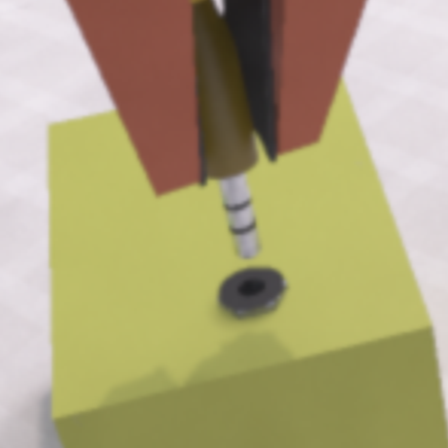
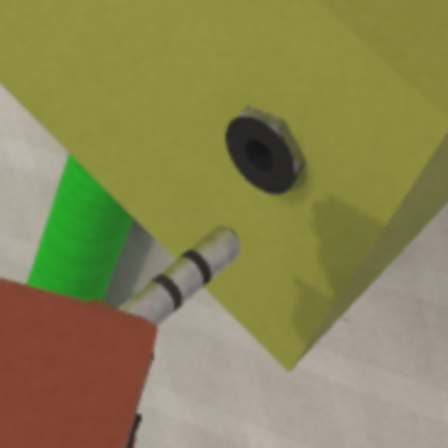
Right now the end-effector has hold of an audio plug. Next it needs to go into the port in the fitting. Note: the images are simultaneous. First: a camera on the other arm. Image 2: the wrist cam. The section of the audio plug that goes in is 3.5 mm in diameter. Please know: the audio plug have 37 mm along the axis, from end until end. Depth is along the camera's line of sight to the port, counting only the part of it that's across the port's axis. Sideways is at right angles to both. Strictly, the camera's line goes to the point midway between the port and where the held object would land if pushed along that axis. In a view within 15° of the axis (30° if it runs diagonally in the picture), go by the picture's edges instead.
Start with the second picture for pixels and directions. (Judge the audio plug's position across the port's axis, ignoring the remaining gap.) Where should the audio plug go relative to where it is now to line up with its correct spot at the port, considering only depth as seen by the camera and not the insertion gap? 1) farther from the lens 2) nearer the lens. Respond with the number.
1
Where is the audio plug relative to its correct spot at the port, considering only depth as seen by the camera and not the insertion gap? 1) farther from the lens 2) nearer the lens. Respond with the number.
2
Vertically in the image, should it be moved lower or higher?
Higher
